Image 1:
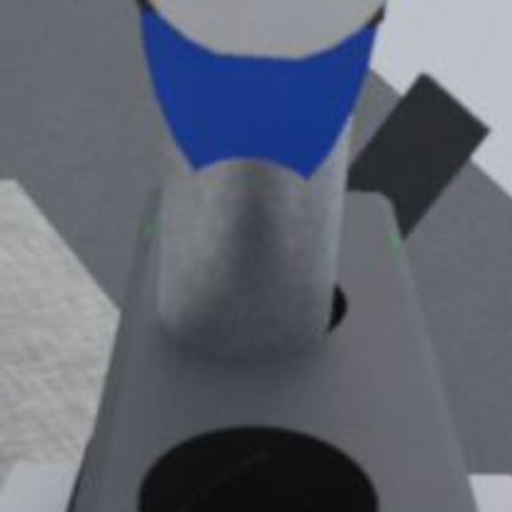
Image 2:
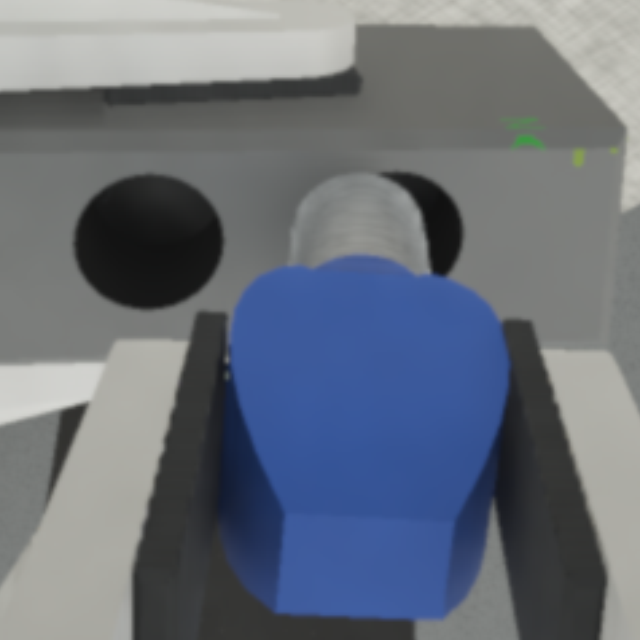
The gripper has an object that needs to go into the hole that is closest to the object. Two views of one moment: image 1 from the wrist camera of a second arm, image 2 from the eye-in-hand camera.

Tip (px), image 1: (245, 314)
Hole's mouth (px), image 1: (258, 299)
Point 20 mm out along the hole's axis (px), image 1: (272, 46)
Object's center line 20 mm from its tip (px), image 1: (261, 59)
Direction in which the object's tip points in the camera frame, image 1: [-0.08, 0.88, 0.46]
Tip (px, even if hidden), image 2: (357, 231)
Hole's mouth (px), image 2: (393, 238)
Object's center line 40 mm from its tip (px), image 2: (363, 523)
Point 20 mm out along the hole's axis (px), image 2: (425, 349)
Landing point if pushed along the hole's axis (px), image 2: (357, 229)
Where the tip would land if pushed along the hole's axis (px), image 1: (244, 322)
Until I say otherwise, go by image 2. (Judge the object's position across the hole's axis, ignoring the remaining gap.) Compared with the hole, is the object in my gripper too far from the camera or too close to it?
It's too close to the camera.
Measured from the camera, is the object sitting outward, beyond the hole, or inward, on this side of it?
Inward
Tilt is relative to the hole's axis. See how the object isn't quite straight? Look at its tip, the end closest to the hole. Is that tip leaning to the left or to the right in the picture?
Right
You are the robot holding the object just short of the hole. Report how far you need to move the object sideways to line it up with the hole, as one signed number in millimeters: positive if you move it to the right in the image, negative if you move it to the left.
+3.1 mm
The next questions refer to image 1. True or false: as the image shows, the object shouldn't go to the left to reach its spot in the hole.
True
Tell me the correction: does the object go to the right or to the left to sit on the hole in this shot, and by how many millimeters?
To the right, 0.9 millimeters
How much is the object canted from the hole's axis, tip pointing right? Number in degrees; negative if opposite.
-1
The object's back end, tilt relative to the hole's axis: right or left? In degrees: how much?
Right, 1°
